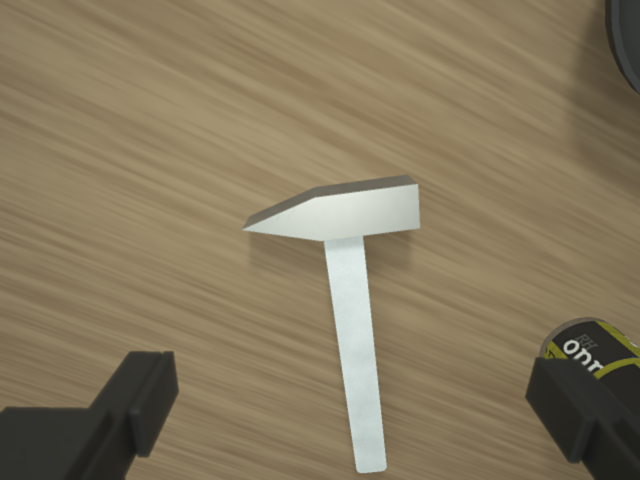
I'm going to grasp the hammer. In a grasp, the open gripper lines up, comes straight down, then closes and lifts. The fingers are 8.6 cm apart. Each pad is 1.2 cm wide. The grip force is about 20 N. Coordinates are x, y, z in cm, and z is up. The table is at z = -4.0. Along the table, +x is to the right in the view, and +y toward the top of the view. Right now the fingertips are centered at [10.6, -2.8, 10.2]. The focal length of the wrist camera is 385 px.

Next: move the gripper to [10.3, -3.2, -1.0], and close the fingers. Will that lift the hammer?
No.

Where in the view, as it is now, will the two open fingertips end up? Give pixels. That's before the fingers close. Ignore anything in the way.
[246, 229] and [411, 233]

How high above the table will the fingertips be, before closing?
3.0 cm

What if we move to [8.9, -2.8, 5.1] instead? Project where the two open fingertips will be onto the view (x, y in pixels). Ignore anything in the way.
[177, 276] and [411, 281]

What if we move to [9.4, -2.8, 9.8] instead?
[134, 359] and [472, 365]

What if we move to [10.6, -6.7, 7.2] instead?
[221, 402] and [464, 406]

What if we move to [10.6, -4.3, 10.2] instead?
[185, 419] and [517, 424]
